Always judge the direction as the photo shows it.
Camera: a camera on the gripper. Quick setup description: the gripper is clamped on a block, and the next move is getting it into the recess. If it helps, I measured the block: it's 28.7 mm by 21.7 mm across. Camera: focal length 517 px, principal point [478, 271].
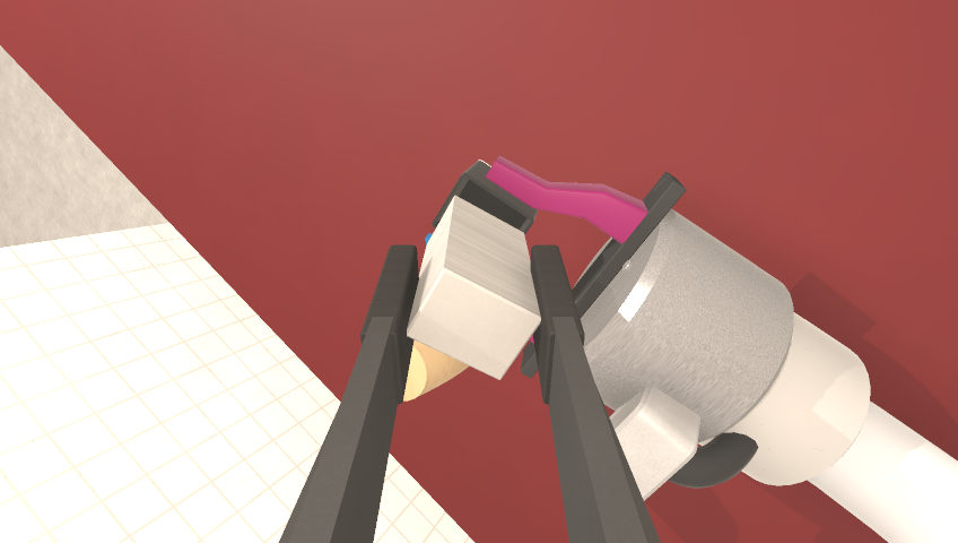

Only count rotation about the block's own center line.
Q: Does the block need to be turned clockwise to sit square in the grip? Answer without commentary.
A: No
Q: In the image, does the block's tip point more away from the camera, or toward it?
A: Away
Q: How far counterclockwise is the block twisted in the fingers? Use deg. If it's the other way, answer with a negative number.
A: -29.6
